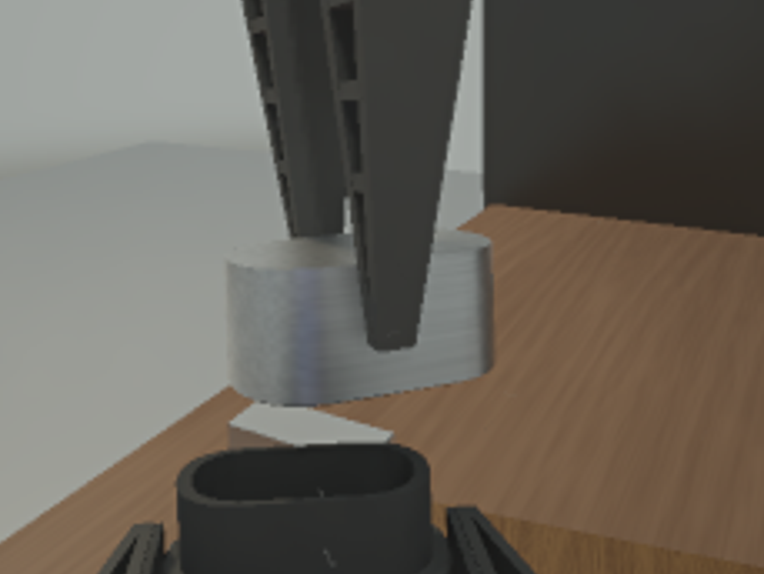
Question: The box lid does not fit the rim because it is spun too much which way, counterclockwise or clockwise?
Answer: counterclockwise
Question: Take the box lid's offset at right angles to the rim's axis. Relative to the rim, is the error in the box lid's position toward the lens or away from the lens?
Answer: Away from the lens
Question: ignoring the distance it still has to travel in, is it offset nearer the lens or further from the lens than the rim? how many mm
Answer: further from the lens, 10.3 mm
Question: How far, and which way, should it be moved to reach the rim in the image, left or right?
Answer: 10.0 mm left
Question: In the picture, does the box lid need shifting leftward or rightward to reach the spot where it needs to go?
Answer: It needs shifting leftward.
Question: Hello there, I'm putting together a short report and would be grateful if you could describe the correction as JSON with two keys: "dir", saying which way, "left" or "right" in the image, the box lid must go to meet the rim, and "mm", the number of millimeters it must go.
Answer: {"dir": "left", "mm": 10.0}
